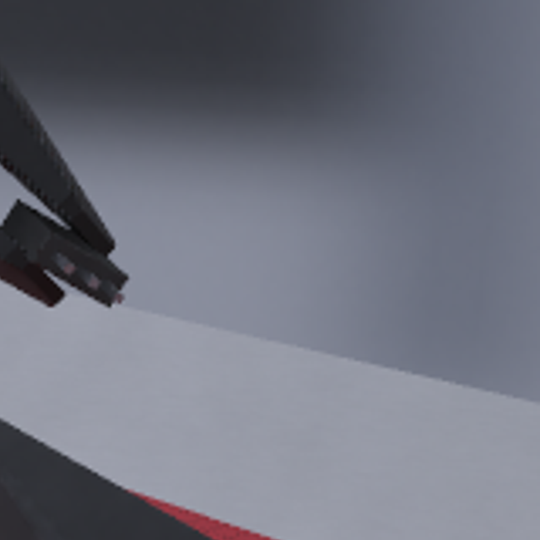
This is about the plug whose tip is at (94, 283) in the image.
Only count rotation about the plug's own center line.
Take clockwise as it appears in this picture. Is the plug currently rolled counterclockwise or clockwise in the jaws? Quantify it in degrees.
14.1° counterclockwise
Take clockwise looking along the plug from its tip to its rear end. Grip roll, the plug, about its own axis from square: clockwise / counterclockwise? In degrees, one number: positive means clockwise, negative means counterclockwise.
-14.1
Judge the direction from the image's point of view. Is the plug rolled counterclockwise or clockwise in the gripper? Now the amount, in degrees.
14.1° counterclockwise
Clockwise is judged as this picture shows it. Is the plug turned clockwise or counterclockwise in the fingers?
Counterclockwise
